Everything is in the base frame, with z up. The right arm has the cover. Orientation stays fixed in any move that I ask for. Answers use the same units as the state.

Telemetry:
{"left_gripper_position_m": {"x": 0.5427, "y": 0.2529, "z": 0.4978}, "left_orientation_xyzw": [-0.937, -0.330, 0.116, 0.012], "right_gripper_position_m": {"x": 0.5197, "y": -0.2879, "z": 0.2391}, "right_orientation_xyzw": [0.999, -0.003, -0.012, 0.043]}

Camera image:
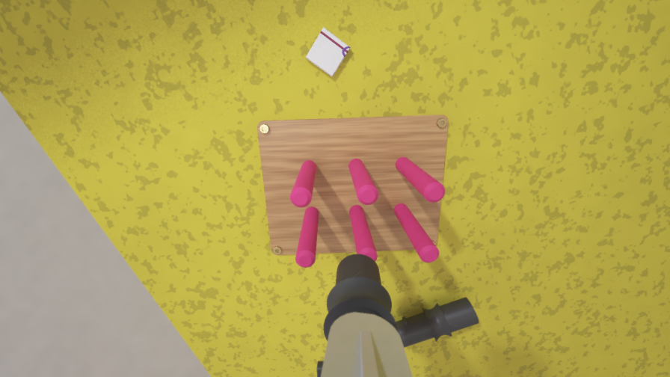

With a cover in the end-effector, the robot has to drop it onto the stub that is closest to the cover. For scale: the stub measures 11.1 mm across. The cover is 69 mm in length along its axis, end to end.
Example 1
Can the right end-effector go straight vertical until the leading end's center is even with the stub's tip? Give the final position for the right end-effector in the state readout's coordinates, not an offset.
{"x": 0.5197, "y": -0.2879, "z": 0.2266}

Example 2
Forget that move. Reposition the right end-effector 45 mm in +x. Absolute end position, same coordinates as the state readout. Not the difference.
{"x": 0.5647, "y": -0.2879, "z": 0.2391}
